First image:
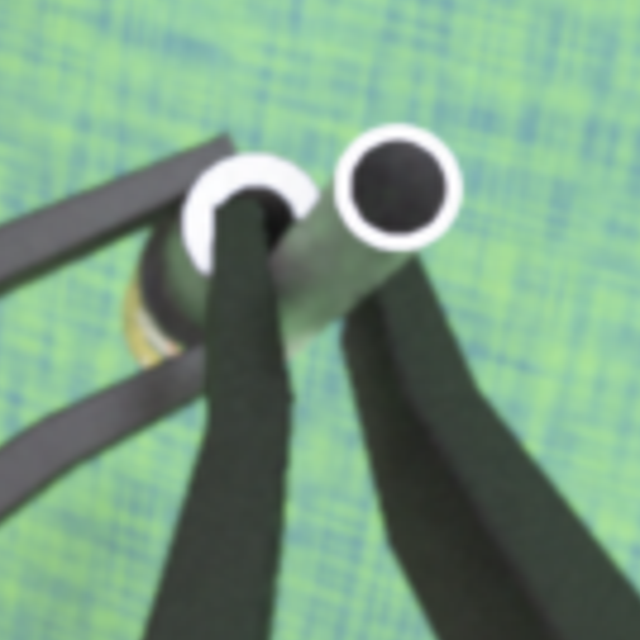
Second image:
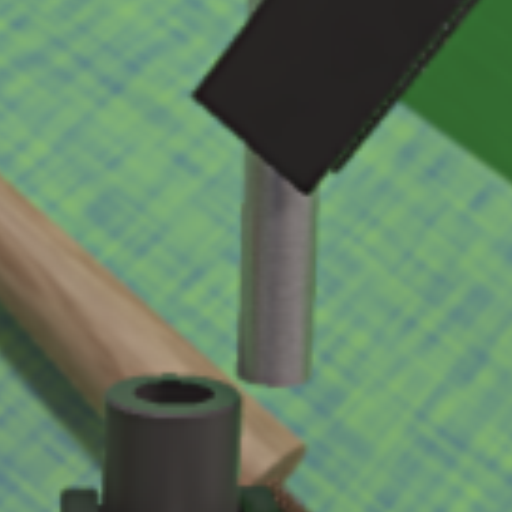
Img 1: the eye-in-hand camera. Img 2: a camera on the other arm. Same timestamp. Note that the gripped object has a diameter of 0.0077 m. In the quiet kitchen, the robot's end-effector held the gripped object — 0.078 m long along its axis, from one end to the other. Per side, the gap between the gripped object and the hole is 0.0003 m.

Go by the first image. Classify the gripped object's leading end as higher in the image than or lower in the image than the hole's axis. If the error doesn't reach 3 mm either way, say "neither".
Lower
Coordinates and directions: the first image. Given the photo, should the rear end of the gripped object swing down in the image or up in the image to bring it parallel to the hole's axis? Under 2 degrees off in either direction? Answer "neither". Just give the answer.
neither
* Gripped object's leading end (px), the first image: x=269, y=325
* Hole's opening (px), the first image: x=256, y=224
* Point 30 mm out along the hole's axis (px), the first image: x=291, y=170
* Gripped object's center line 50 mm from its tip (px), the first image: x=339, y=250
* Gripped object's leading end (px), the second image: x=273, y=375
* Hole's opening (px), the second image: x=173, y=392
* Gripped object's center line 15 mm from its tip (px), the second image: x=279, y=230
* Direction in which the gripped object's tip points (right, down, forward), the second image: [0.00, 0.99, 0.16]
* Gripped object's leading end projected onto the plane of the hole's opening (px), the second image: x=272, y=402
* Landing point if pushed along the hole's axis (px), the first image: x=266, y=328
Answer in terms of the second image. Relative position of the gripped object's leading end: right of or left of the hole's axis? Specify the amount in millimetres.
Right, 10.1 mm
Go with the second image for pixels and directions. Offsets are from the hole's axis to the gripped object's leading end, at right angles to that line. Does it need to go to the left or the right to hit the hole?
left
